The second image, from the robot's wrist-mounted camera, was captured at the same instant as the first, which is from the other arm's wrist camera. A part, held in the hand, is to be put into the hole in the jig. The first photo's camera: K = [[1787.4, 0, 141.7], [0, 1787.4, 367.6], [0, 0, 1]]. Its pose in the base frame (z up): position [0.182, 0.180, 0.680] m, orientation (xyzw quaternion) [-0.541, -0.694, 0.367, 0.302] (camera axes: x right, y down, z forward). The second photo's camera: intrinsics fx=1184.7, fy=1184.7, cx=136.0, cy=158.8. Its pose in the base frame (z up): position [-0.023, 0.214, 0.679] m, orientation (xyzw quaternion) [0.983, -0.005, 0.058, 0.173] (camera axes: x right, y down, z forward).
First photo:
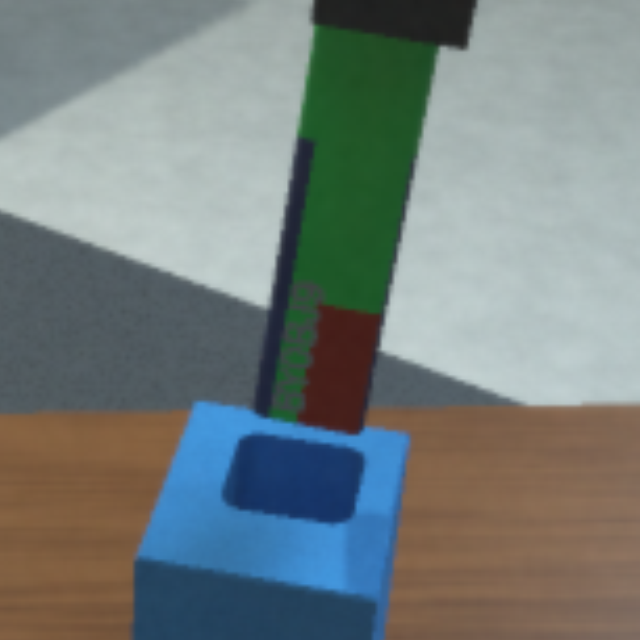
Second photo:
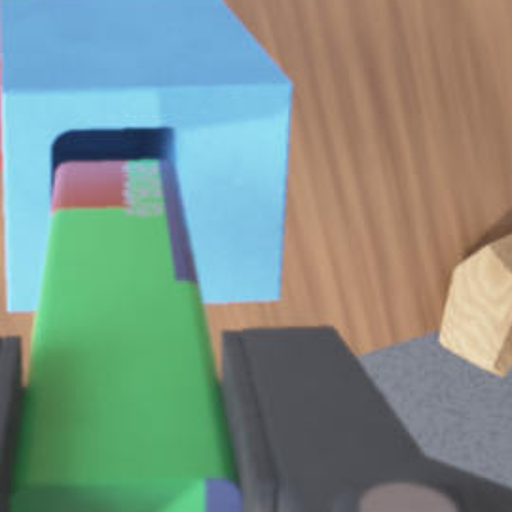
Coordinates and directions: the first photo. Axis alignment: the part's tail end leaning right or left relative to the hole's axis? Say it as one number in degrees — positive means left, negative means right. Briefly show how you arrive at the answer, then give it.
Tip at (312, 399)
30 mm back along its center line: (351, 186)
If it were straight, that would be at (331, 192)
The difference has a component of 19.6 px right
At about 8.35 px/mm, that's 19.6 / 8.35 = 2.3 mm
Its tail end leans asin(2.3 / 30) = 4° that way, so its tip points left
Final answer: -4
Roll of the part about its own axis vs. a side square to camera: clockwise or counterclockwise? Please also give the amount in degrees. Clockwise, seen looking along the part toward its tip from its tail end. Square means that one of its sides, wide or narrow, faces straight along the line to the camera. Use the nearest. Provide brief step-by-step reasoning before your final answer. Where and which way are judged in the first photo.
Across its tip, its midline runs from (258, 389) to (367, 410)
Square to the camera, that would run from (258, 390) to (367, 409)
So it's rolled about 2° clockwise
Final answer: clockwise, 2 degrees
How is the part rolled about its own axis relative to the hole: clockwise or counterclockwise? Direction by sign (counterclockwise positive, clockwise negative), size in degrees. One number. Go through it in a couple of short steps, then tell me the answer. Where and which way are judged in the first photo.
Across its tip, its midline runs from (258, 389) to (367, 410)
Matched to the hole, that would run from (258, 388) to (366, 411)
So it's rolled about 1° counterclockwise
Final answer: 1
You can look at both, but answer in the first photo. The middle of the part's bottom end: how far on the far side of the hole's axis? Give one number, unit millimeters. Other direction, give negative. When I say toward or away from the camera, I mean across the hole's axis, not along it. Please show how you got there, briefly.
The first photo: tip at (312, 399), hole at (294, 477)
The second photo: tip at (118, 219), hole at (119, 192)
Let g be the gap along the axis, d the offset away from the first photo's camera, and s the offset to the right in the first photo
s ≈ 1.5 mm
In the first photo it looks 10.1 mm out along the axis: 0.8 g + 0.59 d = 10.1
In the second photo it looks -0.9 mm across the axis (right is positive): -0.99 d + 0.15 s = -0.9
Solving: g = 11.8 mm, d = 1.1 mm
Final answer: 1.1
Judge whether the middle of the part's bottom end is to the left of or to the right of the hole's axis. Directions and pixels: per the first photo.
right
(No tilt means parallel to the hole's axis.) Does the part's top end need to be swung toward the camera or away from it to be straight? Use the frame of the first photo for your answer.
The top end needs to be swung toward the camera.
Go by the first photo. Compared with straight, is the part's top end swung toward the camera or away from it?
The top end is swung away from the camera.
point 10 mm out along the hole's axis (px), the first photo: (299, 415)
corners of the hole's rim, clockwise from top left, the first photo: (241, 430), (368, 450), (350, 527), (216, 505)
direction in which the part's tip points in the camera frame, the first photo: [-0.11, 0.87, 0.48]
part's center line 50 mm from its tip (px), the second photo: (123, 429)
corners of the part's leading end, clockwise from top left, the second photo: (55, 162), (178, 159), (179, 273), (60, 277)
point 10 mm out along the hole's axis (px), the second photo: (127, 223)
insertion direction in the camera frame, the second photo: [-0.12, -0.34, 0.93]
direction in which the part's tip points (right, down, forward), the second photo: [-0.02, -0.28, 0.96]
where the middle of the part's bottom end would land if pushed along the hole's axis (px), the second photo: (109, 183)
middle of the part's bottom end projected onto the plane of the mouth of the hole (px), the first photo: (305, 473)
